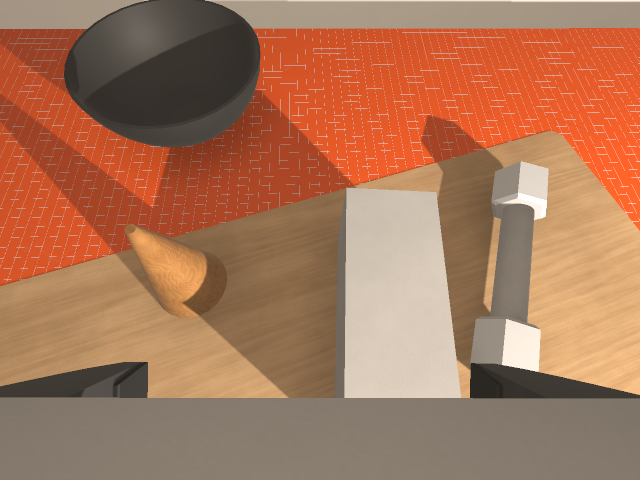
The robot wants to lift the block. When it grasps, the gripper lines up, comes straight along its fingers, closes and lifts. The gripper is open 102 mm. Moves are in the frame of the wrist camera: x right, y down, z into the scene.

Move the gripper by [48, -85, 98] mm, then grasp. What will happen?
The fingers miss it, and close on air.

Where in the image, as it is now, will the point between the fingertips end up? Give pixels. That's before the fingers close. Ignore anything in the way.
[393, 175]

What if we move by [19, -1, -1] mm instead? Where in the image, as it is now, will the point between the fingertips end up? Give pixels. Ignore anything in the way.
[370, 379]

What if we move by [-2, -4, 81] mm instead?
[310, 313]
